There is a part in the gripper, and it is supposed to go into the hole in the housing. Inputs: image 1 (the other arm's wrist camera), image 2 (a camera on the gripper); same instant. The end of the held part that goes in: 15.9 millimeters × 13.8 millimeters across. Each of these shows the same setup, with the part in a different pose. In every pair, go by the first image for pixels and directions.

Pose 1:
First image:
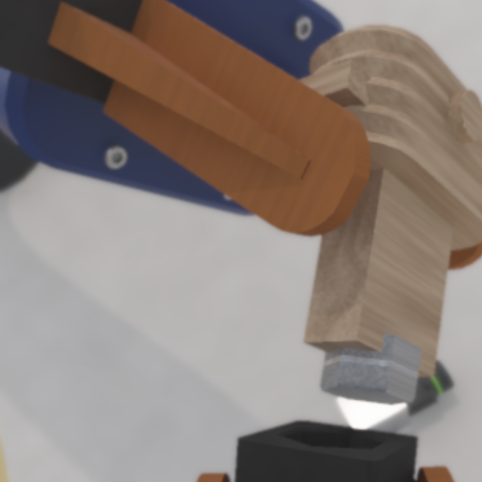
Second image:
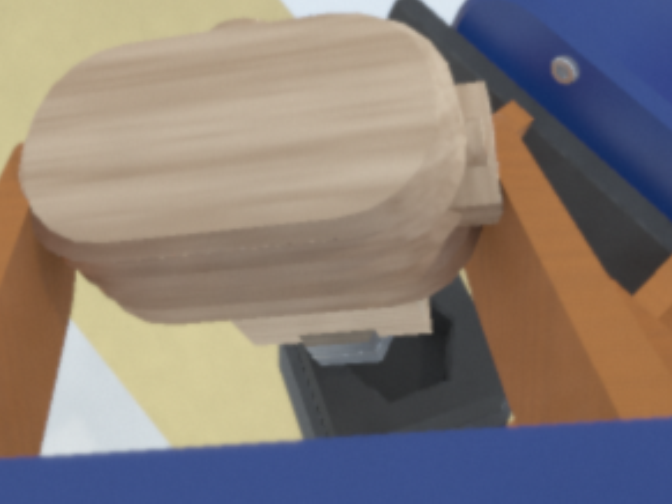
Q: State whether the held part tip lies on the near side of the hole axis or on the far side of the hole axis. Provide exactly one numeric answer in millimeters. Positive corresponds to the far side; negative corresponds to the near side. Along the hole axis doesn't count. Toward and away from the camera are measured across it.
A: 4.6

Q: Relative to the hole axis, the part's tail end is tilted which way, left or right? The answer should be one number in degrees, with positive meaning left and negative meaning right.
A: -4

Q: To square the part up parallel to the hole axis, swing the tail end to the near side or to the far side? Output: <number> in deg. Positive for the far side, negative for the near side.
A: -16
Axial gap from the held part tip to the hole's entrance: 6.4 mm

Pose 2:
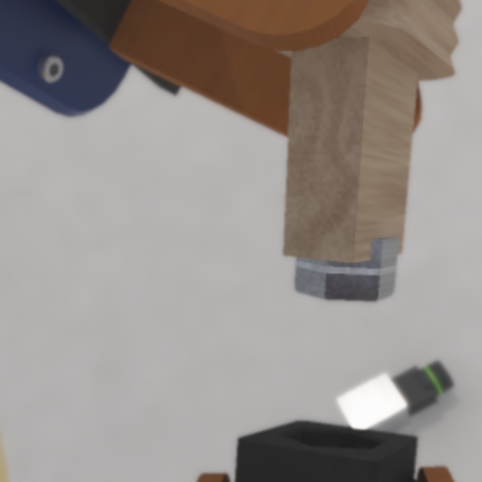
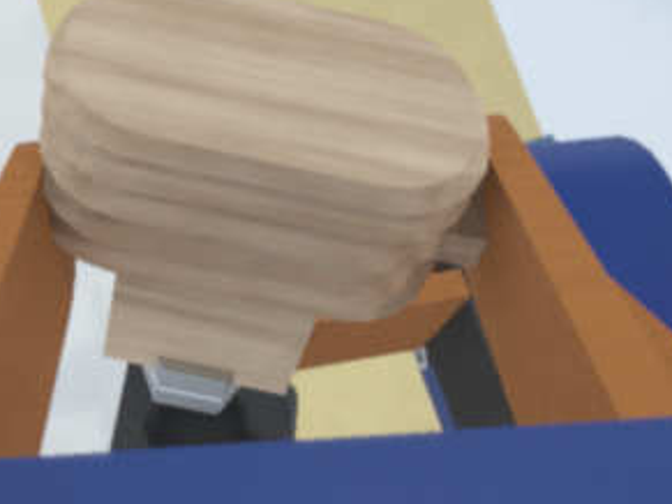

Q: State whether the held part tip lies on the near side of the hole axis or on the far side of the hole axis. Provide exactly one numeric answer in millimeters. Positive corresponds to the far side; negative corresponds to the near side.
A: 0.0

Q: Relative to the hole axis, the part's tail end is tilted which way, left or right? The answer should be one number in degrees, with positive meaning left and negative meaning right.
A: 1

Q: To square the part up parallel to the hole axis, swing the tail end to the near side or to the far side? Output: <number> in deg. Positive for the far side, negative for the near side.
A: 10
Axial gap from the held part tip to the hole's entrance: 22.7 mm

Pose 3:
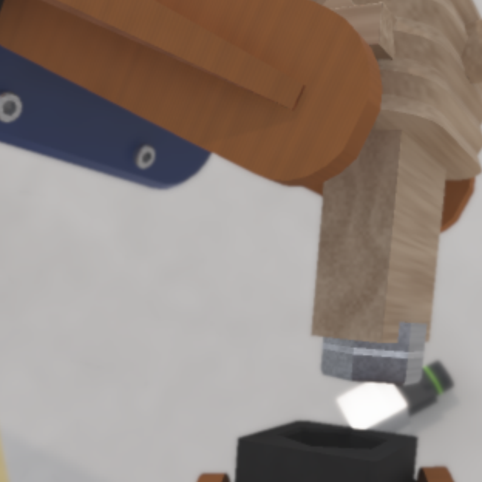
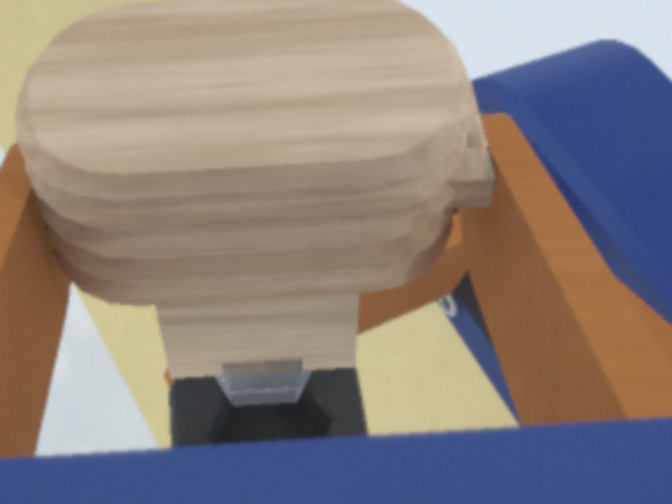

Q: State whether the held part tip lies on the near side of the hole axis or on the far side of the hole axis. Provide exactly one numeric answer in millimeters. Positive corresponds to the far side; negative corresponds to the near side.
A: -1.7

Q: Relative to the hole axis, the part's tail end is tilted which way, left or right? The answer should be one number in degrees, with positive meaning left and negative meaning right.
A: 0

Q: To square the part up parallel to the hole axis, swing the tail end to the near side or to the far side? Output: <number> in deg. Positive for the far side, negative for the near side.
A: 0
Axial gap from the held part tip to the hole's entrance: 10.0 mm

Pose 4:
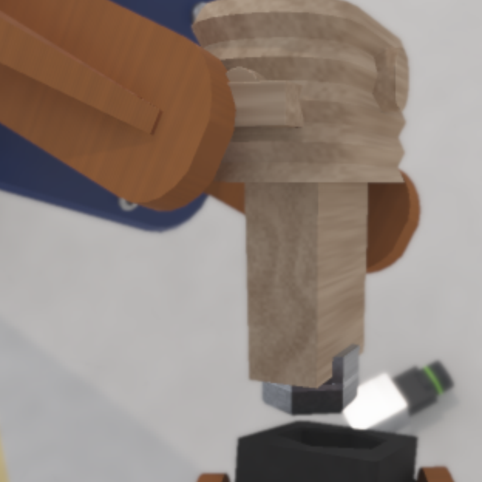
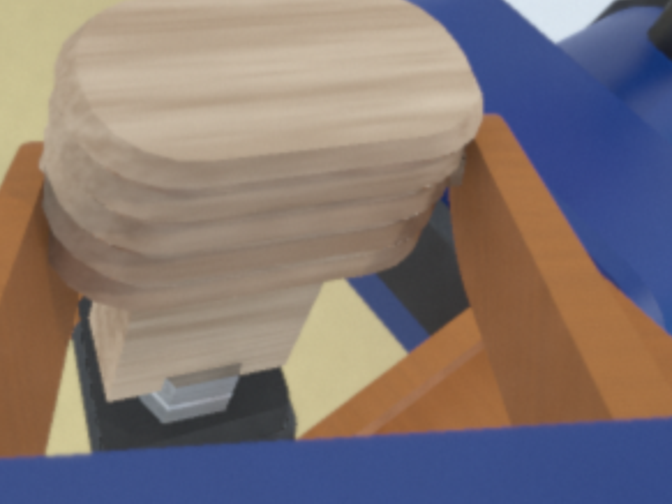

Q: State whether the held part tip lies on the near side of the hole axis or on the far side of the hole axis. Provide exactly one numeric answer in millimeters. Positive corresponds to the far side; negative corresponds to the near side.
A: 3.1

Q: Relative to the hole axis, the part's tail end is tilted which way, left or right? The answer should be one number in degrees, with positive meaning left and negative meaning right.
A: 4

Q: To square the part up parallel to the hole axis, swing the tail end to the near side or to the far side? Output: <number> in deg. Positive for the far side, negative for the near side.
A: 11
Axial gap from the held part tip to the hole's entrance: 5.0 mm

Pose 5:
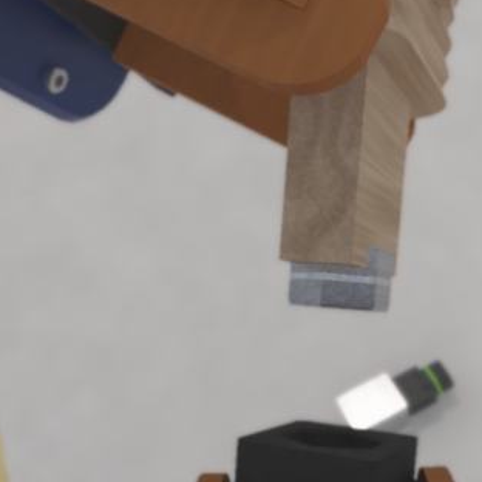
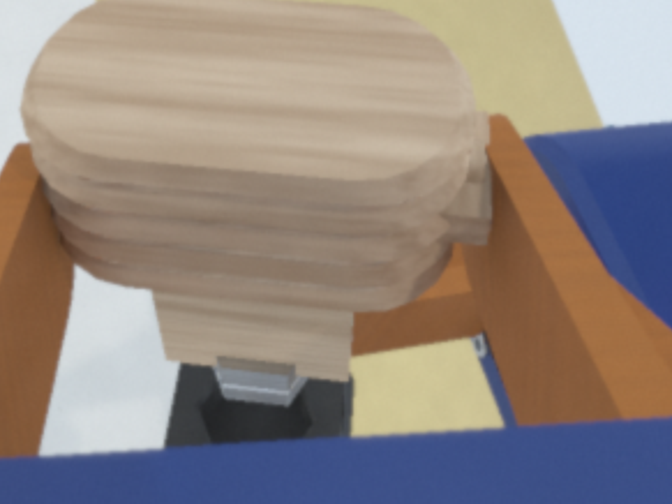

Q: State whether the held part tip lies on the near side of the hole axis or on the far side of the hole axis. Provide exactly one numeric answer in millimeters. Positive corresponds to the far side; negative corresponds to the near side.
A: -1.7

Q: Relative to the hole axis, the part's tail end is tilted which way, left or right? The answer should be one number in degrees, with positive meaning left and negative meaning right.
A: 0

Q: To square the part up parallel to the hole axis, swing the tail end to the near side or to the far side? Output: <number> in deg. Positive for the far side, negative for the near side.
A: 0
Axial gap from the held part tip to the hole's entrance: 20.4 mm

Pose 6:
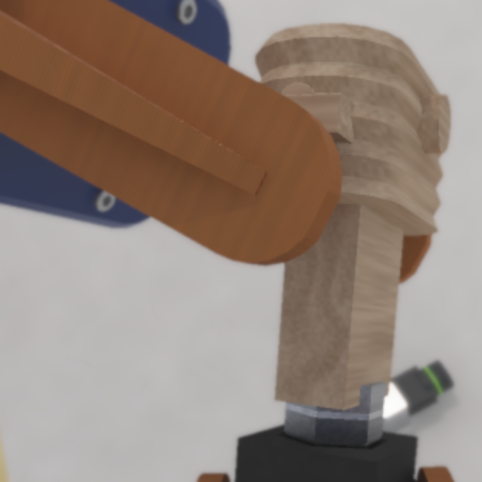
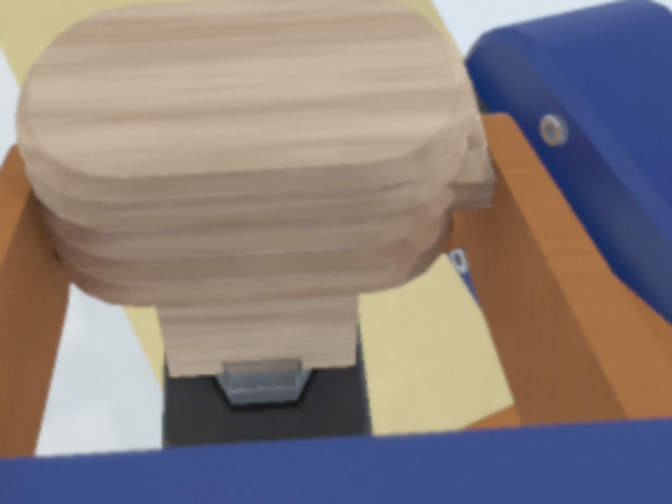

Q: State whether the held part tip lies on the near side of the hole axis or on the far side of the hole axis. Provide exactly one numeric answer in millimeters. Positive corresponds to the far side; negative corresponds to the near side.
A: 0.0

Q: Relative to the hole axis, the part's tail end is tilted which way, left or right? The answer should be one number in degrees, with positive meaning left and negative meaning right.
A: 0

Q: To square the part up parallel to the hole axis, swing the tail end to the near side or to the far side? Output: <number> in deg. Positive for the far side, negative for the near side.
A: 0
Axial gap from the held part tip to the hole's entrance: 0.1 mm
